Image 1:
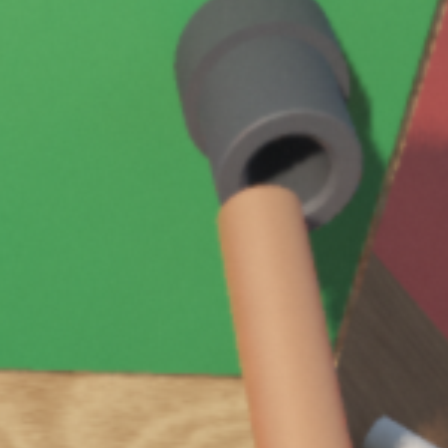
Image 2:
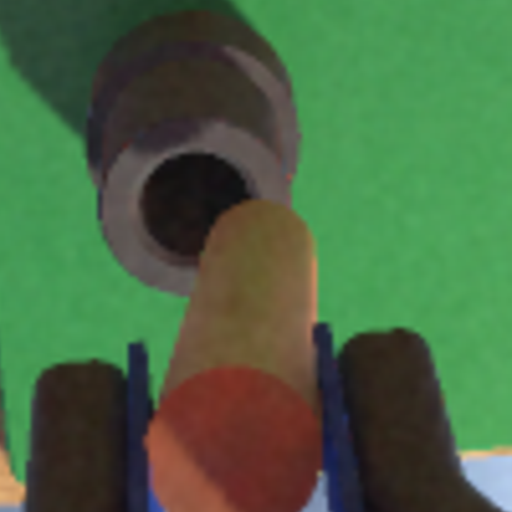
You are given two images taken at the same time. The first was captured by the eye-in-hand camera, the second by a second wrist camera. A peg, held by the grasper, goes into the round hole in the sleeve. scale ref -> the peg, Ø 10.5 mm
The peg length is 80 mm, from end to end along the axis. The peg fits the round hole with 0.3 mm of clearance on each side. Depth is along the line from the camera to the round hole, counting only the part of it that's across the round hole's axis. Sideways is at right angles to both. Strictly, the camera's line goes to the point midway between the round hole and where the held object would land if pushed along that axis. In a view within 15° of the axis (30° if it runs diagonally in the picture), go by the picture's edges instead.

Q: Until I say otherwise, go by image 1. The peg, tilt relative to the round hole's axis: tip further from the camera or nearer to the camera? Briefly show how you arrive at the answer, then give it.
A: If it were straight, the peg would be seen about 36° from end-on
It's seen about 49° from end-on
Its back end leans 49 - 36 = 13° further from the camera, so its tip points nearer to the camera
Answer: nearer

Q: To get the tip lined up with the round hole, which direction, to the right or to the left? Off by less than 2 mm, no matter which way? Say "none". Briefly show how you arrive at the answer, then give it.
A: Tip at (259, 216), round hole at (289, 177)
Gap along the axis ≈ 11.0 mm
Pushed straight in, it lands at (246, 167)
Its miss has a component of 38.9 px to the left
Scale that way ≈ 7.91 px/mm
Offset = 38.9 / 7.91 = 4.9 mm
Answer: right

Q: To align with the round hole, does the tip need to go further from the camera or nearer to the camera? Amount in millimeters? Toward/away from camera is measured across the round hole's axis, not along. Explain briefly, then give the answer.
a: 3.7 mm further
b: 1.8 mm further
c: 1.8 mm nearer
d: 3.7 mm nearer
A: Image 1: tip at (259, 216), round hole at (289, 177)
Image 2: tip at (260, 255), round hole at (194, 208)
Let g be the gap along the axis, d the offset away from image 1's camera, and s the offset to the right in image 1
s ≈ -4.9 mm
In image 1 it looks 3.1 mm out along the axis: 0.57 g + 0.82 d + 0.02 s = 3.1
In image 2 it looks 4.6 mm out along the axis: 0.35 g - 0.82 d + 0.45 s = 4.6
Solving: g = 10.9 mm, d = -3.7 mm
Answer: a

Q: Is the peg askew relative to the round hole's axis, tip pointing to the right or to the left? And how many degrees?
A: 4° right
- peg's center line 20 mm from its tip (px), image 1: (283, 345)
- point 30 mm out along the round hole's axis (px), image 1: (333, 321)
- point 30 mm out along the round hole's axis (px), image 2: (198, 330)
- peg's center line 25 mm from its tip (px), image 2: (254, 299)
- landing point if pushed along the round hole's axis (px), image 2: (256, 214)

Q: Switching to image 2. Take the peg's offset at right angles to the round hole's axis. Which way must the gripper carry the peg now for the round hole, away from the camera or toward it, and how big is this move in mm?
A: Toward the camera, 1.1 mm.

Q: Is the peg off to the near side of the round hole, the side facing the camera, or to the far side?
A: far
